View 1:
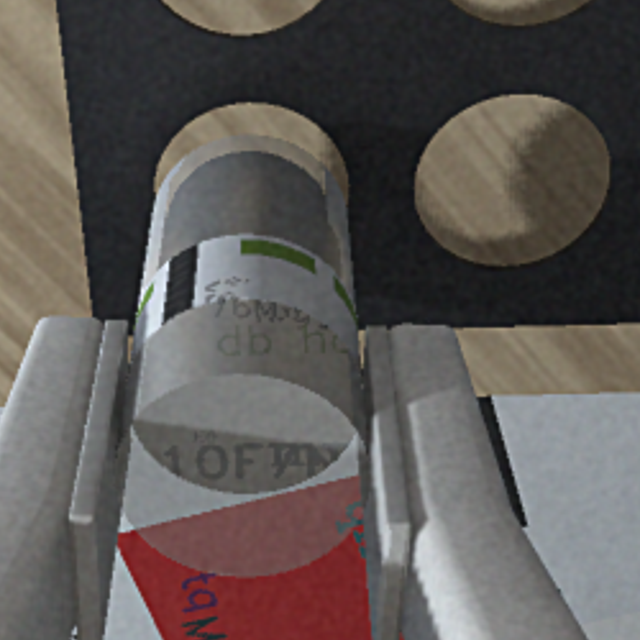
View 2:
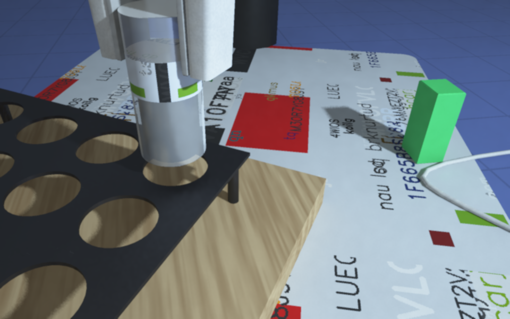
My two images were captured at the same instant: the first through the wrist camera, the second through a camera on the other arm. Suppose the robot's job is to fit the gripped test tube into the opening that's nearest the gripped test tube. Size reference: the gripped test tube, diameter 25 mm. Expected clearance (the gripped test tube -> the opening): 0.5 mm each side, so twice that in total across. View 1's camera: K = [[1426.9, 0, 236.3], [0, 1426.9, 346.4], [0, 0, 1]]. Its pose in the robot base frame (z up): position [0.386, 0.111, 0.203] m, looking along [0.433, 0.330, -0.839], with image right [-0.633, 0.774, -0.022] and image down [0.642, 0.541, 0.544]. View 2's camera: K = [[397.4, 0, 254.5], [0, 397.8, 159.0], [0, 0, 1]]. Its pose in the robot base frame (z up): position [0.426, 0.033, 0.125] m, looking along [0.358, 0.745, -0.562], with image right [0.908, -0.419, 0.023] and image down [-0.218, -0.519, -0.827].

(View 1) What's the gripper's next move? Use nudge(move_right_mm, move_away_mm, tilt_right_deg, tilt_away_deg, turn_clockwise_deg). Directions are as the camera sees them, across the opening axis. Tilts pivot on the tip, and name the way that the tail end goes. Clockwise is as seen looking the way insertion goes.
nudge(0.1, 0.0, 0, 0, 0)
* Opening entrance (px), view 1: (251, 193)
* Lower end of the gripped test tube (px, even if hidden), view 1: (250, 220)
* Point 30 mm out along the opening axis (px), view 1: (248, 311)
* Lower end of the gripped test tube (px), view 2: (174, 150)
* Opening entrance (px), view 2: (175, 166)
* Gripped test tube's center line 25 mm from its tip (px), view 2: (167, 92)
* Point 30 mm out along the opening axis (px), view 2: (168, 98)
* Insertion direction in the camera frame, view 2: [-0.02, 0.83, 0.56]
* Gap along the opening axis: 7.5 mm
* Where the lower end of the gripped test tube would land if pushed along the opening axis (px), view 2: (175, 166)
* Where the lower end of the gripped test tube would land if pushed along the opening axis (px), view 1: (250, 193)

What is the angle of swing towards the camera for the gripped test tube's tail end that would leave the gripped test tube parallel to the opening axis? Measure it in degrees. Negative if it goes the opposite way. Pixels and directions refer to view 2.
0
